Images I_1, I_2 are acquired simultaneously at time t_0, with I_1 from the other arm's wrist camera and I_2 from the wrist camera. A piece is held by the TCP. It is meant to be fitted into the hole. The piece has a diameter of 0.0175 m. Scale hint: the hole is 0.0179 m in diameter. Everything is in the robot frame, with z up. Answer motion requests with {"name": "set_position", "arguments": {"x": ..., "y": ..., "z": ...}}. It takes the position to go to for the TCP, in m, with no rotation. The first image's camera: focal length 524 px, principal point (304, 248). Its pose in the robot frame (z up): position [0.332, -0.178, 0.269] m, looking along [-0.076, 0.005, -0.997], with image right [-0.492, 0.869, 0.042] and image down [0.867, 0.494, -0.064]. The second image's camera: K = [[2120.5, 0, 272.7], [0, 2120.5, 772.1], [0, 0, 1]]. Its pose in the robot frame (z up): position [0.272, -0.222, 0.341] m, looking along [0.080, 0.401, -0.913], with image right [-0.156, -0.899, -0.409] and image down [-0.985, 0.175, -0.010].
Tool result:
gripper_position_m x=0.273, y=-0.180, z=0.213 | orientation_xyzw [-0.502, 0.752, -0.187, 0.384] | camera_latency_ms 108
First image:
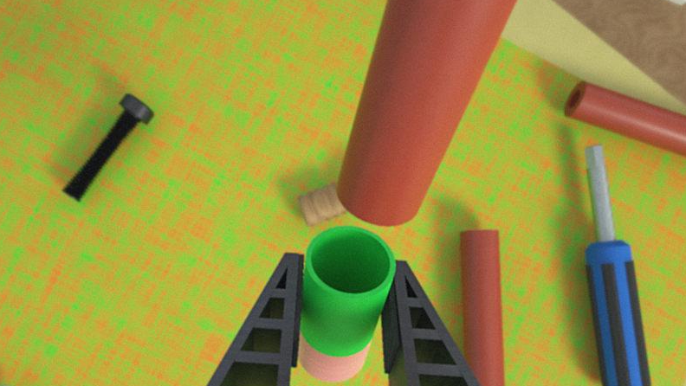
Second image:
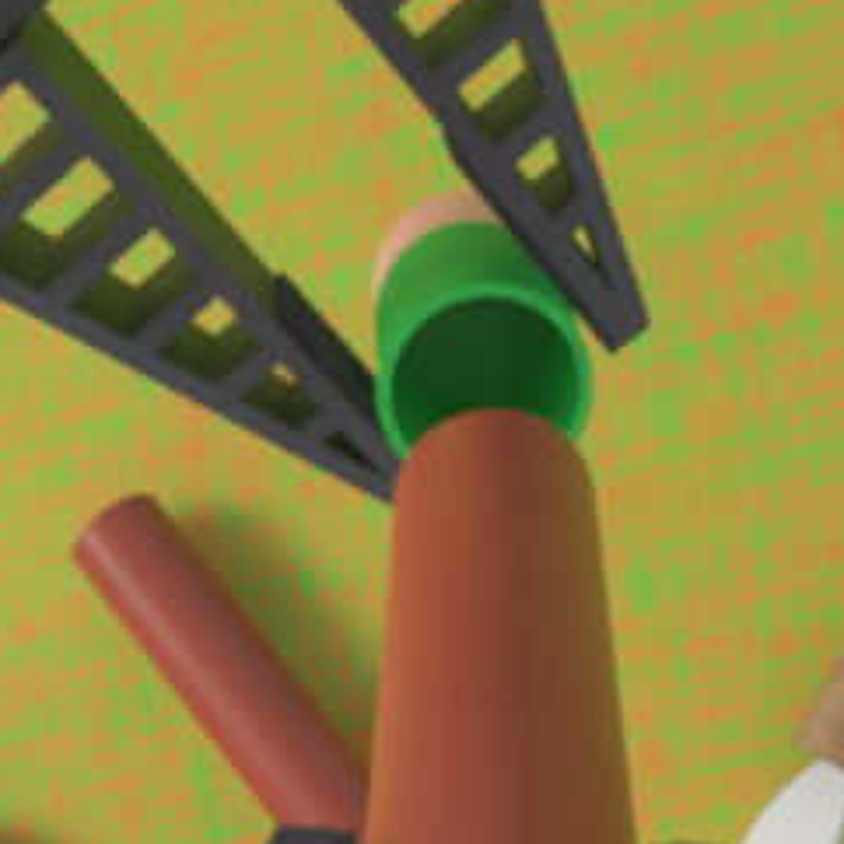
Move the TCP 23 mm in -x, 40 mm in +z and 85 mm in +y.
{"name": "set_position", "arguments": {"x": 0.250, "y": -0.095, "z": 0.253}}

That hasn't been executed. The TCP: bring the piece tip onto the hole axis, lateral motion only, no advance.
{"name": "set_position", "arguments": {"x": 0.277, "y": -0.182, "z": 0.215}}
